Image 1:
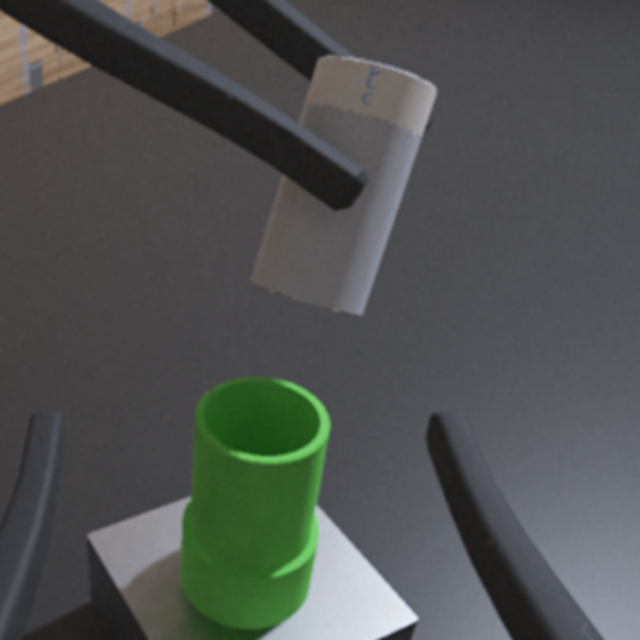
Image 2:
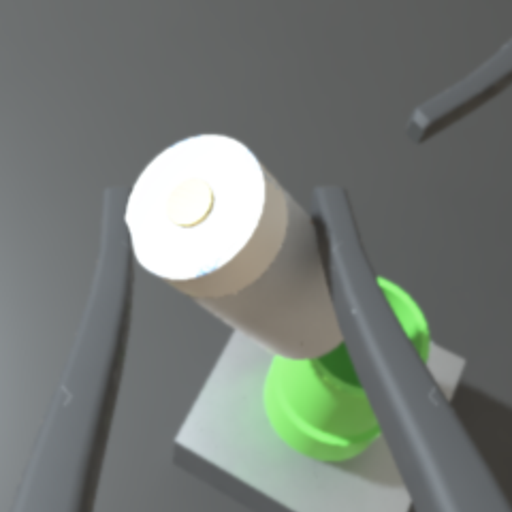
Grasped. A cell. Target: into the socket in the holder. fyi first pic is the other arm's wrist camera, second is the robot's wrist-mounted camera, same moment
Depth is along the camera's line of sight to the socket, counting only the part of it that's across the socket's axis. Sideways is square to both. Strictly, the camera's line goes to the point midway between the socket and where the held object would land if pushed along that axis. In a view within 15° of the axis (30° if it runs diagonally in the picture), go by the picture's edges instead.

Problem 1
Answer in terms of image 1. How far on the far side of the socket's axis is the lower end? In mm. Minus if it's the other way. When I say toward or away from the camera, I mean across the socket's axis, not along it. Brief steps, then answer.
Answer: Image 1: lower end at (305, 299), socket at (261, 416)
Image 2: lower end at (302, 299), socket at (364, 333)
Let g be the gap along the axis, d the offset away from image 1's camera, and s the offset to the right in image 1
s ≈ 6.4 mm
In image 1 it looks 27.3 mm out along the axis: 0.77 g + 0.64 d - 0.01 s = 27.3
In image 2 it looks -1.2 mm out along the axis: 0.41 g - 0.78 d + 0.47 s = -1.2
Solving: g = 21.6 mm, d = 16.8 mm
So: 16.8

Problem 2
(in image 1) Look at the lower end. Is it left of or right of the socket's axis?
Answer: right

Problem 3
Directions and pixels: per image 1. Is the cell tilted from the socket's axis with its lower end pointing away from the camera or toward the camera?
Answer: toward

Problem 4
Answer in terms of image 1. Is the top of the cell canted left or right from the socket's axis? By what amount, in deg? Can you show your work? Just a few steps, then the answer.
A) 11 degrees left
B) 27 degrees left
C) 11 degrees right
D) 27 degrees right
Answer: Lower end at (305, 299)
50 mm back along its center line: (377, 75)
If it were straight, that would be at (334, 77)
The difference has a component of 46.8 px right
At about 5.03 px/mm, that's 46.8 / 5.03 = 9.3 mm
Its top leans asin(9.3 / 50) = 11° that way, so its lower end points left
So: C
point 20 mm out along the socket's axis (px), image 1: (269, 344)
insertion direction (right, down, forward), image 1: [-0.02, 0.79, 0.61]
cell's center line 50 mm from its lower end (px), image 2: (191, 203)
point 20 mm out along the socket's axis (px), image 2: (385, 300)
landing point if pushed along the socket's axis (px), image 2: (287, 335)
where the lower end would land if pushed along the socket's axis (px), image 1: (295, 375)

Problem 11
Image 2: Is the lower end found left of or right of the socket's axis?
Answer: left
